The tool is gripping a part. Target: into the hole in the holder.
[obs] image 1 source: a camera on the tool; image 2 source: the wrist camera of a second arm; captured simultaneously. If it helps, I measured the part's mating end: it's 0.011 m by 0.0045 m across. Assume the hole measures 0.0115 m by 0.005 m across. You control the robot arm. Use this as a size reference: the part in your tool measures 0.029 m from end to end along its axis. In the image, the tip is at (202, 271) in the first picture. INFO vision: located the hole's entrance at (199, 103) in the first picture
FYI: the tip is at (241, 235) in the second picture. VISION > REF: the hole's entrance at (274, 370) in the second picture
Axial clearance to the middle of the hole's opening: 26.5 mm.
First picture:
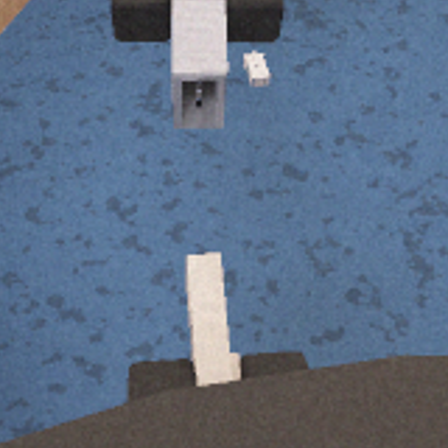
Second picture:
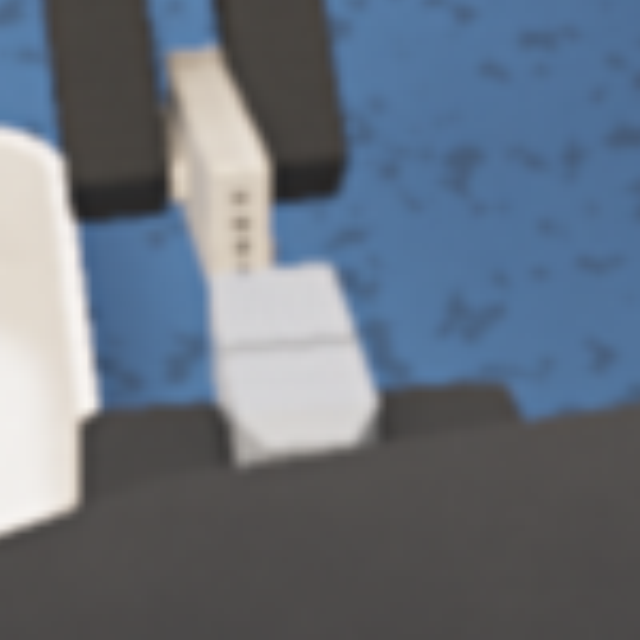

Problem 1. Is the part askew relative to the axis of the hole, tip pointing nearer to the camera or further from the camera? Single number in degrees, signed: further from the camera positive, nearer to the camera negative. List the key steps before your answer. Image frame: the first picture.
If it were straight, the part would be seen about 67° from end-on
It's seen about 65° from end-on
Its rear end leans 67 - 65 = 2° nearer to the camera, so its tip points further from the camera
Final answer: 2

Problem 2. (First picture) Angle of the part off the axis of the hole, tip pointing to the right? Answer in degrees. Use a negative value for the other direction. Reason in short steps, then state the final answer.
Tip at (202, 271)
10 mm back along its center line: (208, 338)
If it were straight, that would be at (204, 339)
The difference has a component of 4.5 px to the right
At about 7.38 px/mm, that's 4.5 / 7.38 = 0.6 mm
Its rear end leans asin(0.6 / 10) = 3° that way, so its tip points to the left
Final answer: -3

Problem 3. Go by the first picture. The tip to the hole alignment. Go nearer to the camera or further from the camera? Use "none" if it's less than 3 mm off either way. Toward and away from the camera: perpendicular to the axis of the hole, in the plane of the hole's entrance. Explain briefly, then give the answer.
The first picture: tip at (202, 271), hole at (199, 103)
The second picture: tip at (241, 235), hole at (274, 370)
Let g be the gap along the axis, d the offset away from the first picture's camera, and s the offset to the right in the first picture
s ≈ 0.0 mm
In the first picture it looks 22.2 mm out along the axis: 0.84 g + 0.54 d = 22.2
In the second picture it looks 10.6 mm out along the axis: 0.39 g - 0.9 d + 0.18 s = 10.6
Solving: g = 26.6 mm, d = -0.3 mm
Final answer: none

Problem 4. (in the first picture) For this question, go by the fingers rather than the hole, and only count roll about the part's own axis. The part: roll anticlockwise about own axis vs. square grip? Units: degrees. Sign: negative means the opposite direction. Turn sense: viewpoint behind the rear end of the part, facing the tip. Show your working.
Across its tip, its midline runs from (186, 272) to (218, 269)
Square in the fingers, that would run from (186, 272) to (218, 269)
So it's rolled about 0°
Final answer: 0

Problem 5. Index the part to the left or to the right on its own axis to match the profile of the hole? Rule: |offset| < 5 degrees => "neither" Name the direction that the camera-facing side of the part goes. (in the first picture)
neither

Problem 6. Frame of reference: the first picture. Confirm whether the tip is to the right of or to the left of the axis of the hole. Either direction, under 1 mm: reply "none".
none
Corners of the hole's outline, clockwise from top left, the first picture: (182, 80), (217, 80), (214, 125), (182, 125)
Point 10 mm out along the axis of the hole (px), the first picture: (200, 164)
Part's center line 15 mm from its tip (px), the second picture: (216, 170)
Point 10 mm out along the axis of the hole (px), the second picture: (260, 315)
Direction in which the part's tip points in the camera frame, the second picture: [0.12, 0.47, -0.87]
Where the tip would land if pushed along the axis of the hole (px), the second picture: (273, 367)
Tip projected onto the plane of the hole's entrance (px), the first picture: (199, 103)
